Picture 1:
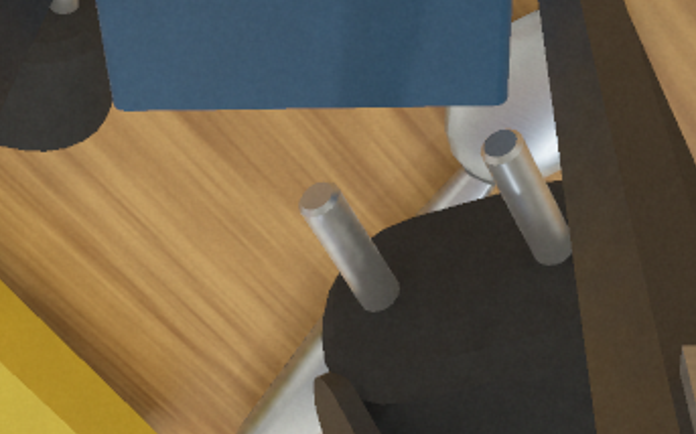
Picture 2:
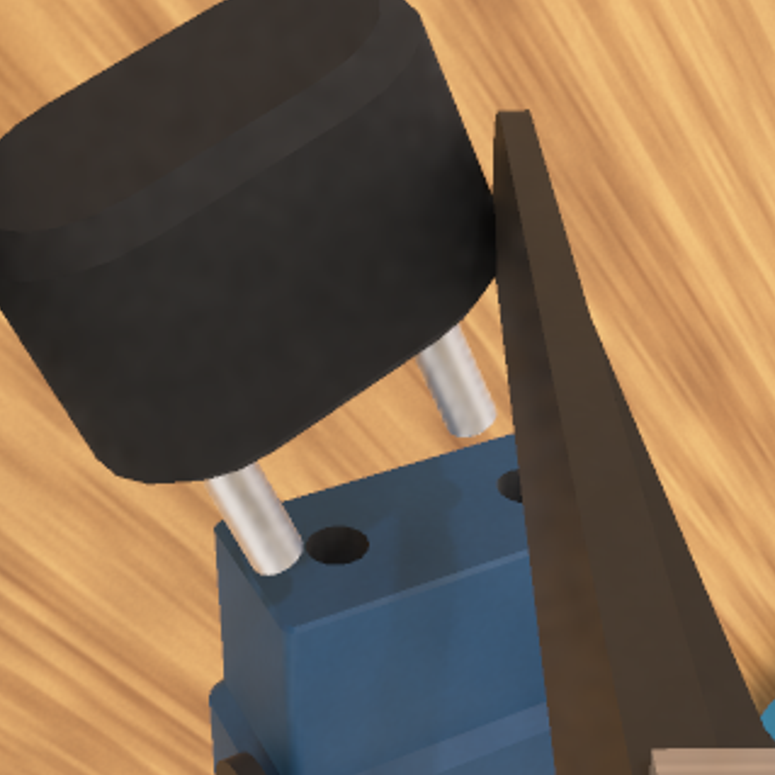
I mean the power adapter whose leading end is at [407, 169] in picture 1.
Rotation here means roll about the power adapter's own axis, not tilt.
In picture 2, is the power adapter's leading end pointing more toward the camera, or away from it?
away
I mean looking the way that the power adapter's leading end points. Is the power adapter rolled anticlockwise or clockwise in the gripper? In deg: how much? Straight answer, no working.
anticlockwise, 29°
